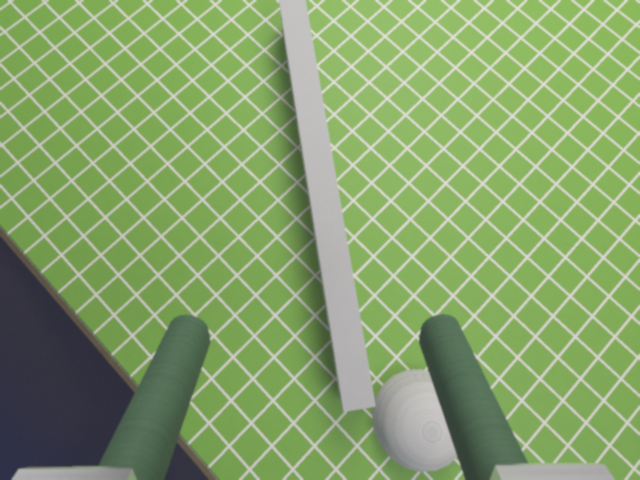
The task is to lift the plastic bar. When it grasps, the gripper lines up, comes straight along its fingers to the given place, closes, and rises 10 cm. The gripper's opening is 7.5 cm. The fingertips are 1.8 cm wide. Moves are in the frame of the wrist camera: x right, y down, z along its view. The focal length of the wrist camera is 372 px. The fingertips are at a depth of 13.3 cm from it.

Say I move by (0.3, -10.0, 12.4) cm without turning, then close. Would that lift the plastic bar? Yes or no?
Yes
